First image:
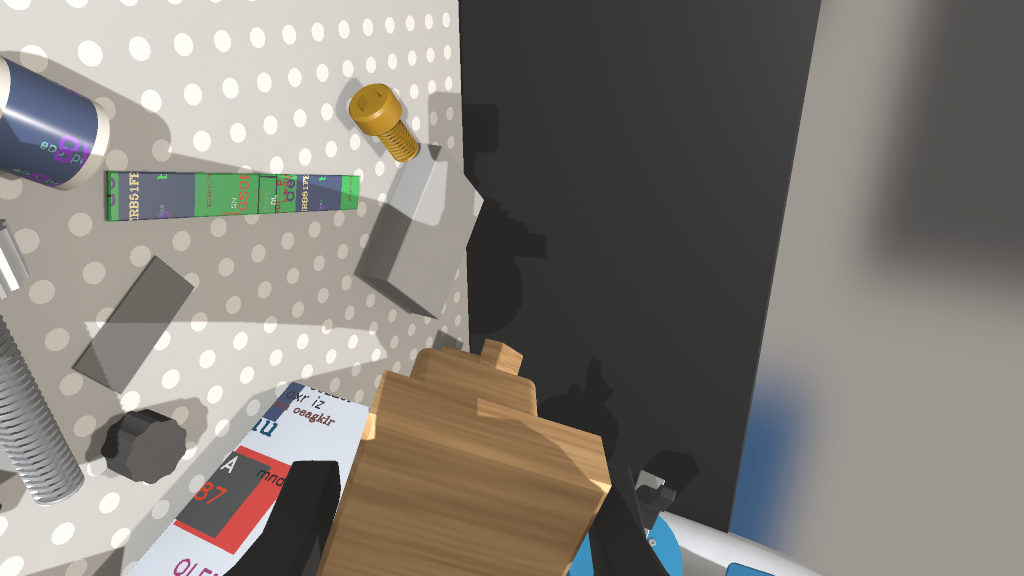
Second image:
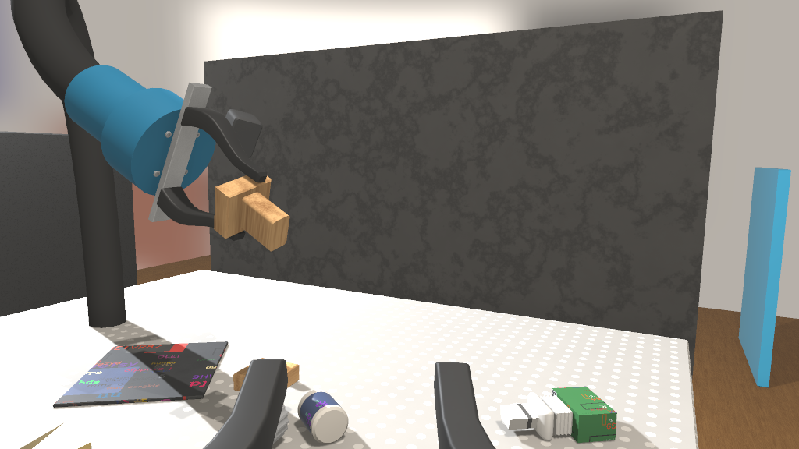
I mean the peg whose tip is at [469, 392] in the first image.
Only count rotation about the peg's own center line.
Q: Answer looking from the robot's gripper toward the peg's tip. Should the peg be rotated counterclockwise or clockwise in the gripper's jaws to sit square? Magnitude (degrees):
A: 19 degrees counterclockwise

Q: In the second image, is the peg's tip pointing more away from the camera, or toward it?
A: toward
